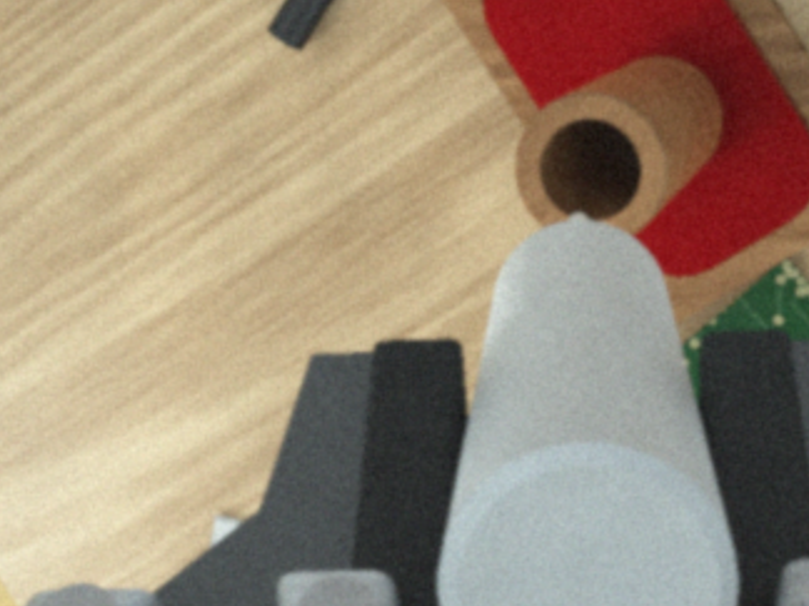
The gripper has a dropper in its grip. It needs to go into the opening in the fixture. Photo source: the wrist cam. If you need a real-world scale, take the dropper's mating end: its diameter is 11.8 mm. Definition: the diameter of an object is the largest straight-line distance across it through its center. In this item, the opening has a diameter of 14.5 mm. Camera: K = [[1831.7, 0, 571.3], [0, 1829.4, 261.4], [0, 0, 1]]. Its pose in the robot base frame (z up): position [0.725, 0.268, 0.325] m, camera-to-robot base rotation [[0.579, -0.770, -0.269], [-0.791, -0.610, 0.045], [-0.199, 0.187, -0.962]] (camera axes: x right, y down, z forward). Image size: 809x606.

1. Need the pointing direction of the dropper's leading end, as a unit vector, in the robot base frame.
[-0.12, 0.16, -0.98]
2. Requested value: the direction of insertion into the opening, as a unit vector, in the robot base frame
[0.00, 0.00, -1.00]
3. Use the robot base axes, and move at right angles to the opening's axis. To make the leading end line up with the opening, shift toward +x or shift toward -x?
-x
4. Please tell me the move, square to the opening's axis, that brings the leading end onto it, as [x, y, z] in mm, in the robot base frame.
[-2.9, 5.2, 0.0]
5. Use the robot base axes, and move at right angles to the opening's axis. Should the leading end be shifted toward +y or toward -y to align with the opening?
+y
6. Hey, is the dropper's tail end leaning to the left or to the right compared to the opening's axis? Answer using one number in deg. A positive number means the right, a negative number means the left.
+12
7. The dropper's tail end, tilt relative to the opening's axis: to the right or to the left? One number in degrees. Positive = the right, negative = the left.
+12
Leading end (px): (578, 222)
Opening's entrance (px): (590, 170)
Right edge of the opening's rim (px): (641, 171)
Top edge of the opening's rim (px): (590, 118)
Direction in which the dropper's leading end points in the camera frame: [0.00, -0.19, 0.98]
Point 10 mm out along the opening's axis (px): (576, 180)
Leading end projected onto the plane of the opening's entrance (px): (632, 177)
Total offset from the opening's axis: 5.9 mm
